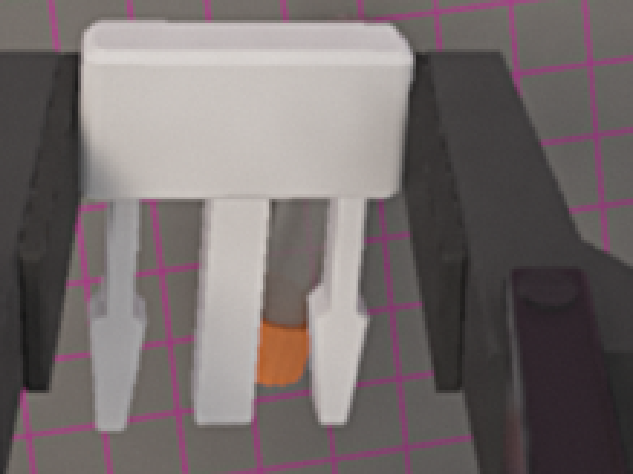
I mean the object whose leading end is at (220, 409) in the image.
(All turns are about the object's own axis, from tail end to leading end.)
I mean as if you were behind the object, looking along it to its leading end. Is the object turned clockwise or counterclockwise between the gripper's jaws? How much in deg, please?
7° counterclockwise

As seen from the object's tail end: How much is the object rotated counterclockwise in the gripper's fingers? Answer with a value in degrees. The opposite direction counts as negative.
7

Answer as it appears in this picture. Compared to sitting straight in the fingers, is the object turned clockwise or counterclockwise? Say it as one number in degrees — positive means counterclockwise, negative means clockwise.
7

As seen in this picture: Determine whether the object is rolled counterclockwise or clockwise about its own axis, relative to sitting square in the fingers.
counterclockwise
